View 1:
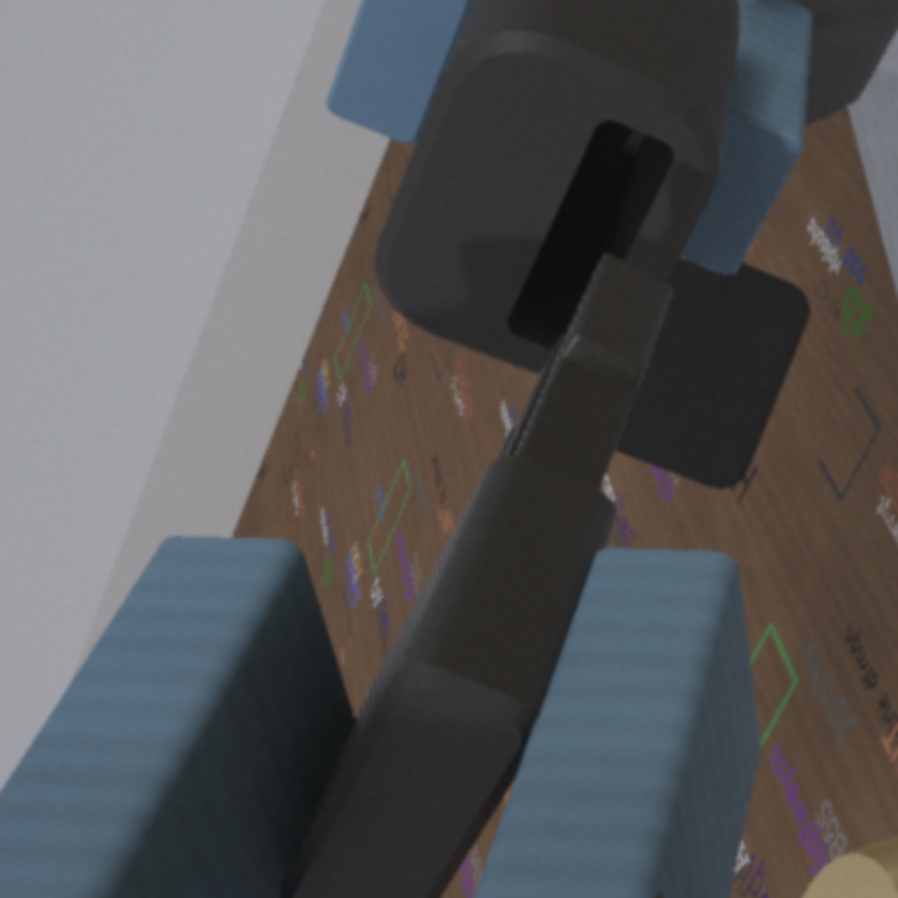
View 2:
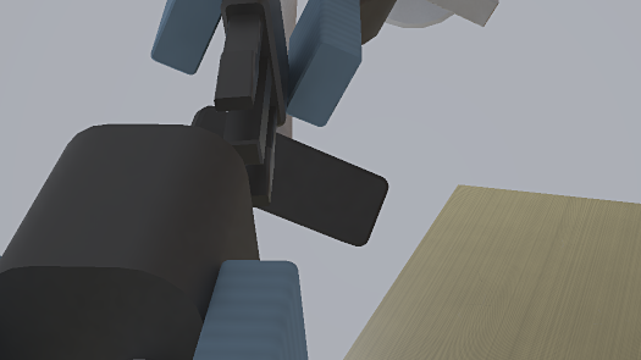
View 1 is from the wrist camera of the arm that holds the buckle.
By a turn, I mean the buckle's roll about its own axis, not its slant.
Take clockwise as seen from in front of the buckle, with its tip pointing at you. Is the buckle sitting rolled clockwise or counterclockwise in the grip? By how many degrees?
counterclockwise, 31°

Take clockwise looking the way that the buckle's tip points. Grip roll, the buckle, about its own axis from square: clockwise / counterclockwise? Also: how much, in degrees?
clockwise, 31°

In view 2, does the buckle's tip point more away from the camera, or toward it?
toward

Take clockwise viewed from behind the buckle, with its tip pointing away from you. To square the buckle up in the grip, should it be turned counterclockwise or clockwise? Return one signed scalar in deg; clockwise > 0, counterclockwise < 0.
-31
